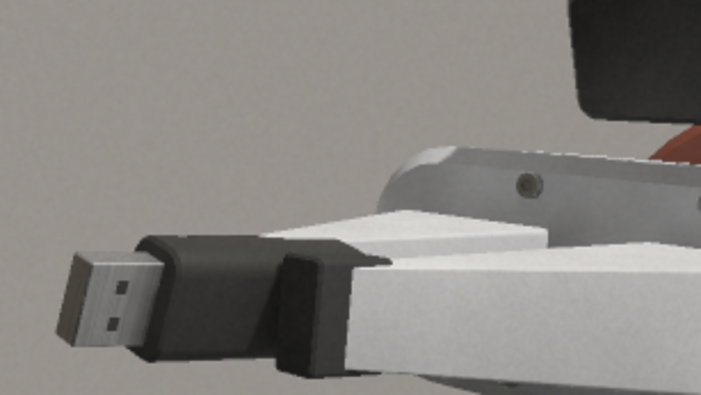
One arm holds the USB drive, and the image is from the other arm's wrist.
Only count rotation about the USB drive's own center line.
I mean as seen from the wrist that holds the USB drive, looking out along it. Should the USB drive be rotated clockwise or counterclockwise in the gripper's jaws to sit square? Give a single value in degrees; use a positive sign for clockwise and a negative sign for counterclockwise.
14
